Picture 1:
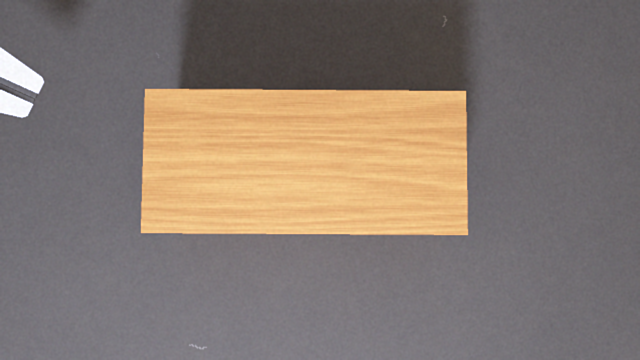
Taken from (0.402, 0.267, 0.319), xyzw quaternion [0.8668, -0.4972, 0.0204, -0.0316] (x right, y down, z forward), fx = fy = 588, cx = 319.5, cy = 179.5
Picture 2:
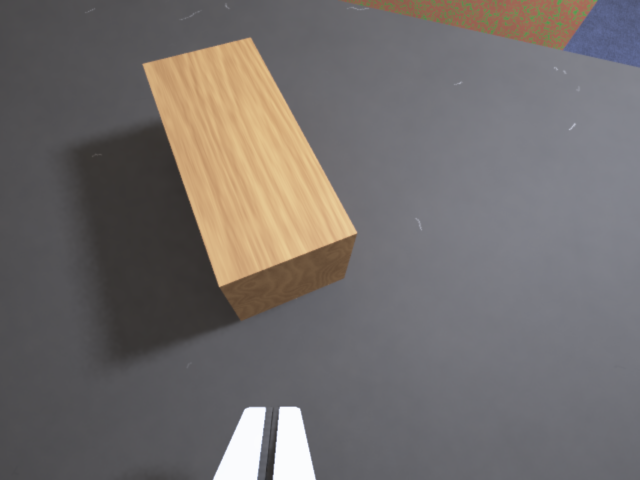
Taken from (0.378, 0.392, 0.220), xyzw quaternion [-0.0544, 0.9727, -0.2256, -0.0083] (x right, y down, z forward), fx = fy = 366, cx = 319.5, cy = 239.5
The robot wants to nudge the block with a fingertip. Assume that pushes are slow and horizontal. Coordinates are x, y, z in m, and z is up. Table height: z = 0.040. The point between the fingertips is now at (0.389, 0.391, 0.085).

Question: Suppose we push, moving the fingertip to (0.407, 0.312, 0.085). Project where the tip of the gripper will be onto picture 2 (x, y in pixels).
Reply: (258, 203)

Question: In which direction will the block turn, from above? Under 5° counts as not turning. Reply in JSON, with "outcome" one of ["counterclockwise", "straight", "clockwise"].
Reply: {"outcome": "straight"}

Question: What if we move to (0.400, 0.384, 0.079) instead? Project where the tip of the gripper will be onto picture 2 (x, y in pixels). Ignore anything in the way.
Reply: (246, 388)

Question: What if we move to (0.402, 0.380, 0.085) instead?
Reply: (240, 375)

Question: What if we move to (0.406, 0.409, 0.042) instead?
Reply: (232, 458)

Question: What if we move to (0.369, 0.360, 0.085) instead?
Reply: (338, 327)

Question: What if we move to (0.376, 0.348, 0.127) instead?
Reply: (330, 247)

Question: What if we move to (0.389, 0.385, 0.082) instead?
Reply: (276, 395)

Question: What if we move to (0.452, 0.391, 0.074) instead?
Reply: (102, 392)
